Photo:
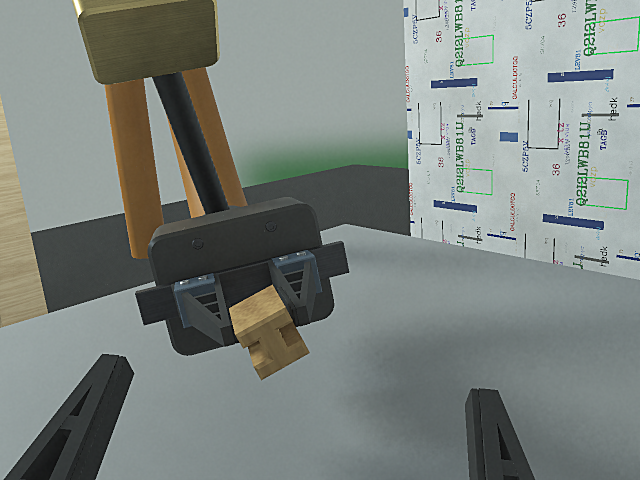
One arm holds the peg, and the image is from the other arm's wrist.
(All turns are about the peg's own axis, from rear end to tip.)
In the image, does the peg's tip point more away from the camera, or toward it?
Toward
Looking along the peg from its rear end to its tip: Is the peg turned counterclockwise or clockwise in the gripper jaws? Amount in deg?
Clockwise, 15°
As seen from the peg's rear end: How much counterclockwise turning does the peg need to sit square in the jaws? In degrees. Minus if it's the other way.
+15
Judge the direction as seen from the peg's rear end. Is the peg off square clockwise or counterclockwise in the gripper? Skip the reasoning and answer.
Clockwise
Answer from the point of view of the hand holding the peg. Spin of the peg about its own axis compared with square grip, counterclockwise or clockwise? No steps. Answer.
Clockwise
